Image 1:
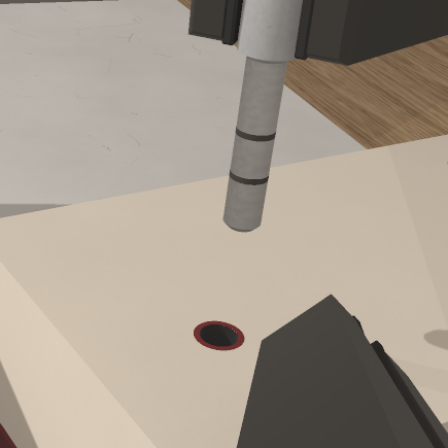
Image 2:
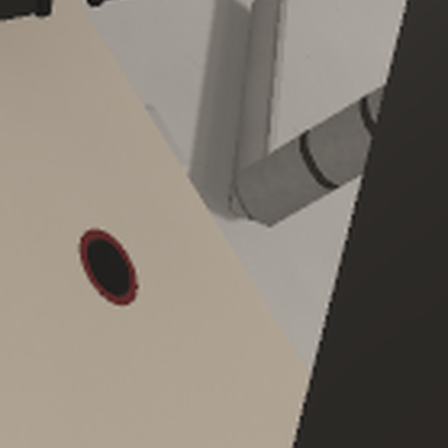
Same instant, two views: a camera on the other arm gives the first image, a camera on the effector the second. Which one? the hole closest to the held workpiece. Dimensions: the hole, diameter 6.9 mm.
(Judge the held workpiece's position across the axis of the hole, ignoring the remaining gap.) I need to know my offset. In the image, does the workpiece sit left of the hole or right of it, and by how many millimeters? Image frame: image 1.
Right of it, 0.9 mm
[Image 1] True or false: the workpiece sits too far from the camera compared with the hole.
True
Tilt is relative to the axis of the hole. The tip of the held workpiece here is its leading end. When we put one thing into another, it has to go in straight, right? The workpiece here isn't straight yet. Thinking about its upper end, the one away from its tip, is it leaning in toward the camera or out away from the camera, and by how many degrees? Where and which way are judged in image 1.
Out away from the camera, 2.0 degrees.
